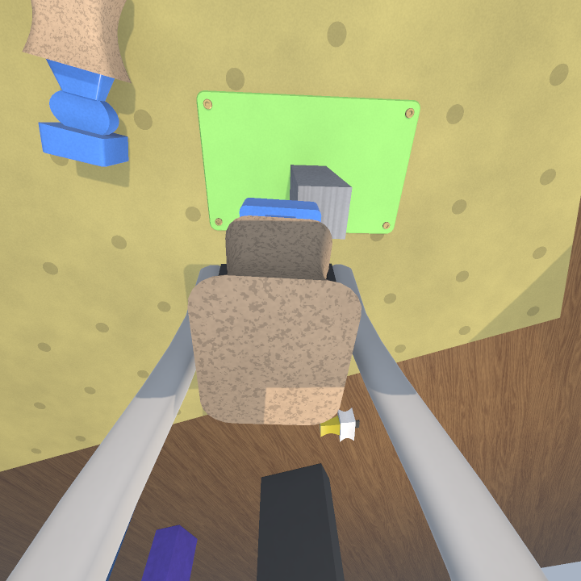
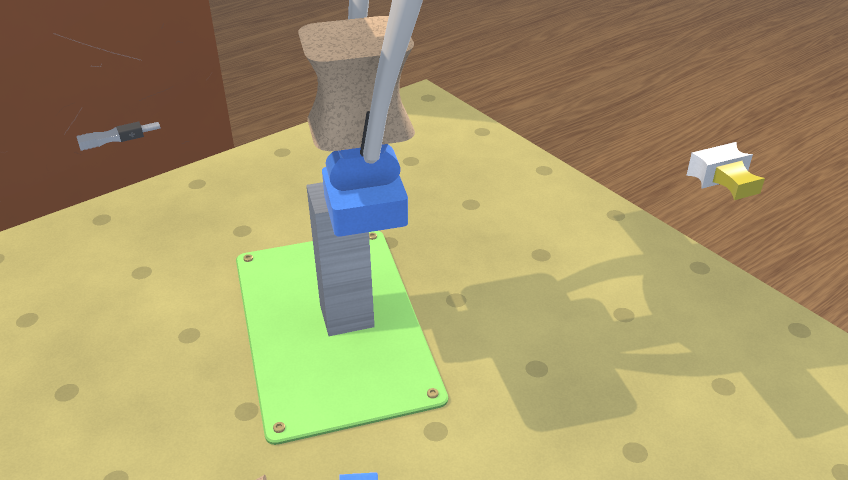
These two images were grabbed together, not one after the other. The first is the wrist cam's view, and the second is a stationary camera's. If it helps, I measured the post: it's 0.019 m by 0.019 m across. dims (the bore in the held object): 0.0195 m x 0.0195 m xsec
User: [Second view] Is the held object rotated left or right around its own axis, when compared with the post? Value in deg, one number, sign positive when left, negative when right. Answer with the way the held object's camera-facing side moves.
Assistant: 1.9
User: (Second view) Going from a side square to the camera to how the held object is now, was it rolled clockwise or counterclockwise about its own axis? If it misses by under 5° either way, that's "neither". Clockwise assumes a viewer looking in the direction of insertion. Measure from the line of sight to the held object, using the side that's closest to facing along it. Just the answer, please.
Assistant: Counterclockwise
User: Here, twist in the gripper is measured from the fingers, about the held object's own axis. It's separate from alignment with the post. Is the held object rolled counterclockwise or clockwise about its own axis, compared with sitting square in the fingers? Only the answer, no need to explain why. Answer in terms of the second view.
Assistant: Clockwise
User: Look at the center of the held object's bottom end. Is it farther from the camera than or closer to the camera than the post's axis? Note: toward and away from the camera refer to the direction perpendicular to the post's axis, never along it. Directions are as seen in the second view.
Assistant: Closer
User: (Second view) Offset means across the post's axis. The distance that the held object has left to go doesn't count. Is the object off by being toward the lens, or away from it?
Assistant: Toward the lens, 14.3 mm.
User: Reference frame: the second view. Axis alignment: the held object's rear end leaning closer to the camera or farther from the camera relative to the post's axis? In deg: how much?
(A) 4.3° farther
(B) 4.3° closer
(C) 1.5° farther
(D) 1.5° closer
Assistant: D
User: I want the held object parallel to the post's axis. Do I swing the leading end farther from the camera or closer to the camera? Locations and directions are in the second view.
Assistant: Closer
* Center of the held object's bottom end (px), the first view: (279, 235)
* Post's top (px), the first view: (322, 213)
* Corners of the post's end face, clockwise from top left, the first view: (298, 185), (352, 187), (345, 239), (295, 238)
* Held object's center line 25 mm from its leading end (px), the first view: (278, 263)
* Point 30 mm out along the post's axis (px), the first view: (338, 243)
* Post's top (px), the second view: (336, 194)
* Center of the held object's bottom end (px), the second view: (365, 209)
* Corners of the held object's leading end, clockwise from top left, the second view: (323, 193), (393, 183), (409, 226), (335, 237)
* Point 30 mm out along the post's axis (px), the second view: (330, 123)
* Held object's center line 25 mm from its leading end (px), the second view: (362, 150)
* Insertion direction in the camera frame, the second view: [0.01, 0.79, 0.62]
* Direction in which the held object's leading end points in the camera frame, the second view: [0.00, 0.77, 0.64]
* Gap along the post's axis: 2.7 mm
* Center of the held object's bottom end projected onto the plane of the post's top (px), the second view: (365, 215)
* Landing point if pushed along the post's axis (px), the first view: (279, 232)
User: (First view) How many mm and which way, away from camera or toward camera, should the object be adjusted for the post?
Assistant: 2.7 mm toward the camera.
